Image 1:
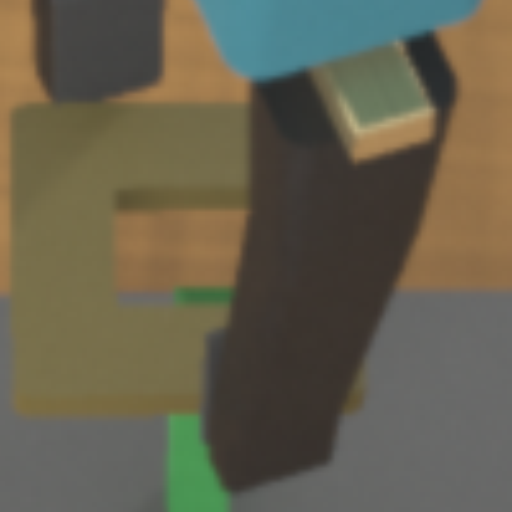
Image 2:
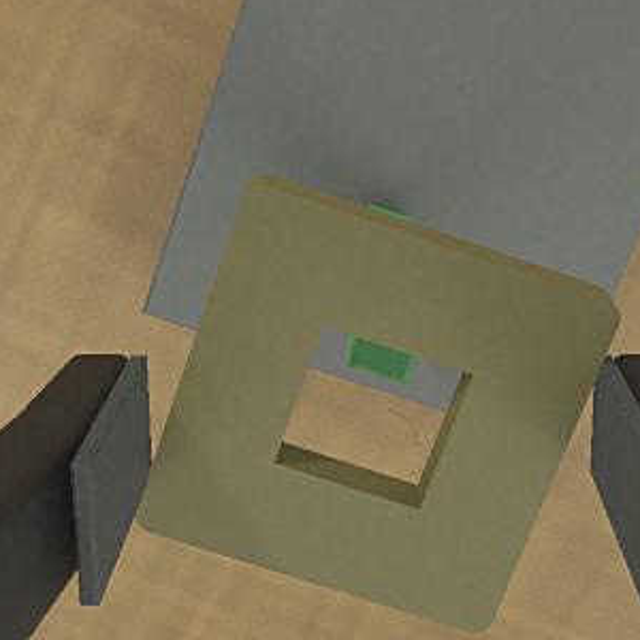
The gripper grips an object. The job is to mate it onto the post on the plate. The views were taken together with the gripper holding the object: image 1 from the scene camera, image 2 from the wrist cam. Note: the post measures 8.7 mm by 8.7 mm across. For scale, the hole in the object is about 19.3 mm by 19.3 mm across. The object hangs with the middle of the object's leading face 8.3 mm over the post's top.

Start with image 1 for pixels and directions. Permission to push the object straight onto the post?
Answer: Yes. It's lined up and straight, so guide it straight on.

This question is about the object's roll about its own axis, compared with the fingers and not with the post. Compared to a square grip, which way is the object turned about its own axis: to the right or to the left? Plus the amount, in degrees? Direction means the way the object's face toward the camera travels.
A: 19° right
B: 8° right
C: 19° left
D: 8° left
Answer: C
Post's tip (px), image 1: (206, 307)
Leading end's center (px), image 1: (184, 268)
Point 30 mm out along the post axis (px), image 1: (212, 187)
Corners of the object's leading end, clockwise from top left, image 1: (9, 127), (349, 125), (365, 415), (12, 418)
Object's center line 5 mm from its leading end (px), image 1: (185, 248)
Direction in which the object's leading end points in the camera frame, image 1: [-0.04, 0.50, 0.87]
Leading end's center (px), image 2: (372, 398)
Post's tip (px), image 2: (388, 351)
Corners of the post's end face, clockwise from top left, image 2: (373, 323), (418, 338), (402, 379), (358, 365)
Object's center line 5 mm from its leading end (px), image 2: (372, 416)
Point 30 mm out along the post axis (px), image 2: (393, 468)
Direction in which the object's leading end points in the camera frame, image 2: [0.00, -0.20, 0.98]
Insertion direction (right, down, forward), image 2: [0.00, -0.21, 0.98]
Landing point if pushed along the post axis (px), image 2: (372, 370)
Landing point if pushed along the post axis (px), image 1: (182, 301)
